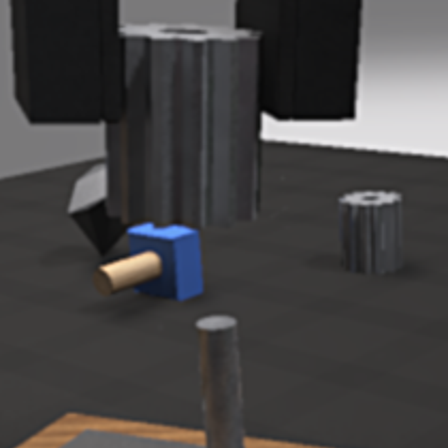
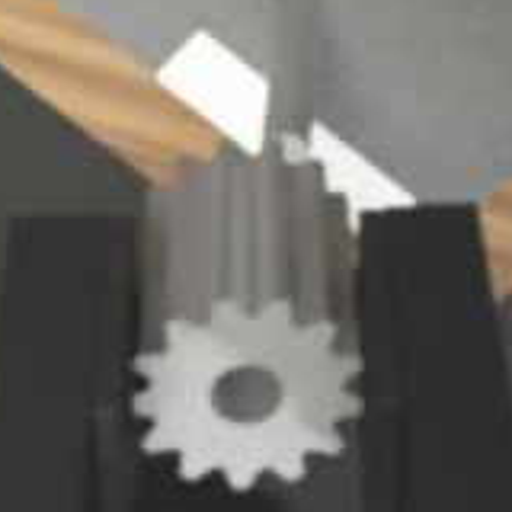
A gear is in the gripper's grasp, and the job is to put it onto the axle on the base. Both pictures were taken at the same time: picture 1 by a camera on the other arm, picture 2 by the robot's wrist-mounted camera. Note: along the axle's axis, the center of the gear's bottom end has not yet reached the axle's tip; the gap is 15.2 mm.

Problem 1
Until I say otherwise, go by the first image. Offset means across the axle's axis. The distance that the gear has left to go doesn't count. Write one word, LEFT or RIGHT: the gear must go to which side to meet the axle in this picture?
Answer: RIGHT
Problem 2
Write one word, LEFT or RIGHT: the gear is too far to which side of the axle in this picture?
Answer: LEFT
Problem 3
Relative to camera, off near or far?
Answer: Far
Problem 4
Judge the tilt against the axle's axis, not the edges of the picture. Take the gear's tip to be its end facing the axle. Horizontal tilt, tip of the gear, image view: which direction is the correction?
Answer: Right
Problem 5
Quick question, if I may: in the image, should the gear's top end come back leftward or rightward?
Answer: It should come back 5° leftward.
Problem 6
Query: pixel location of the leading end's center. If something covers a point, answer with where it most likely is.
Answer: [182, 210]
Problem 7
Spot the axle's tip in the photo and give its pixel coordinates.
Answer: [216, 322]
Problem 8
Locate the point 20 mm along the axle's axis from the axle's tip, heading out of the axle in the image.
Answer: [205, 175]
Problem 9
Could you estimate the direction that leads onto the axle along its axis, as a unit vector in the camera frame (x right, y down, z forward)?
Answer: [0.05, 0.94, 0.33]
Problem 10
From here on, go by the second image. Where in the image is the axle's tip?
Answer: [284, 157]
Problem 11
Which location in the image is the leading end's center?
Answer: [245, 224]
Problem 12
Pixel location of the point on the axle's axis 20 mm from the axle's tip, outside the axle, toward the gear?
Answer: [272, 277]
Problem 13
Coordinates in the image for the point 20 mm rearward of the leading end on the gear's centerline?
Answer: [246, 372]
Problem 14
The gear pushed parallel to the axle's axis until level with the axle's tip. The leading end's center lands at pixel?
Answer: [257, 136]
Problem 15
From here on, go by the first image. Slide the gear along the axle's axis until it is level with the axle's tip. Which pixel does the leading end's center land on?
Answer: [192, 320]
